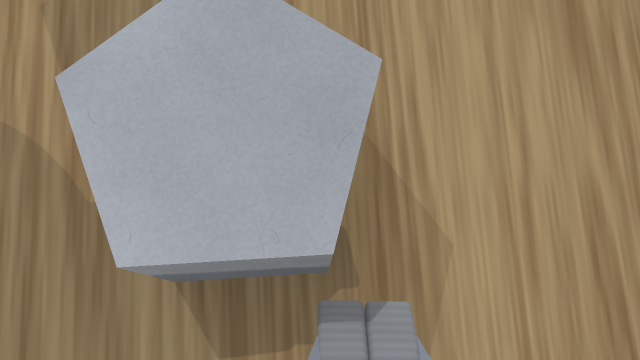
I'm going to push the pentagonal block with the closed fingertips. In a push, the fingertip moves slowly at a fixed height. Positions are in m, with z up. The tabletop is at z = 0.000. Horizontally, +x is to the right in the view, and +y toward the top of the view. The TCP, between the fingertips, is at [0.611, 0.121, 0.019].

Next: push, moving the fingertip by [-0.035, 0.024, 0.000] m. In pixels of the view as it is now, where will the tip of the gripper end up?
[191, 204]

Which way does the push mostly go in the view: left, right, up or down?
left

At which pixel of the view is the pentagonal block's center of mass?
[236, 151]

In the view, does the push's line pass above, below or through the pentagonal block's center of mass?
Below it

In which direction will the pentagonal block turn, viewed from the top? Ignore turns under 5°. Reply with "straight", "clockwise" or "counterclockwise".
clockwise
